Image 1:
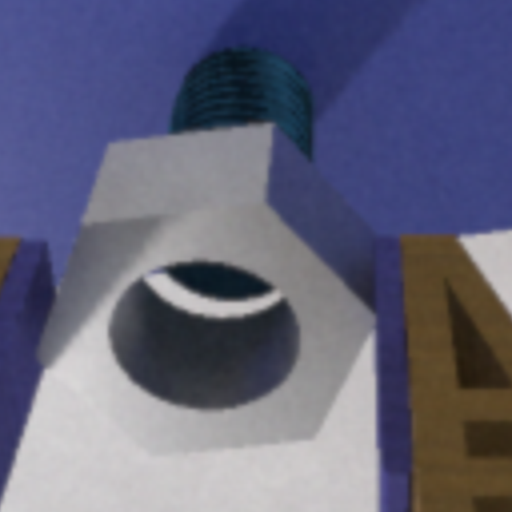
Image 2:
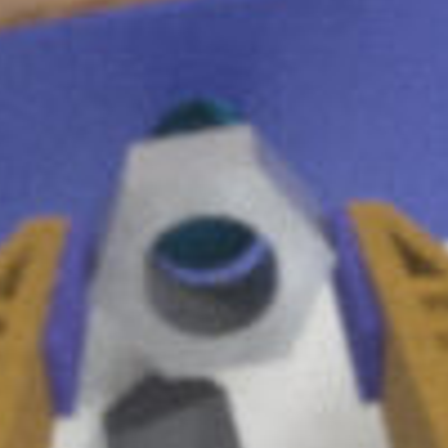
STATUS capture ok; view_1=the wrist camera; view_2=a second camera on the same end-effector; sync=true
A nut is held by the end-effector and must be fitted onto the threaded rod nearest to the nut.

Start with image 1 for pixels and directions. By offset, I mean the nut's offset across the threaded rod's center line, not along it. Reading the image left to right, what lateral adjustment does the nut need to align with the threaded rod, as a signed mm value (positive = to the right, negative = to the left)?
+0.8 mm
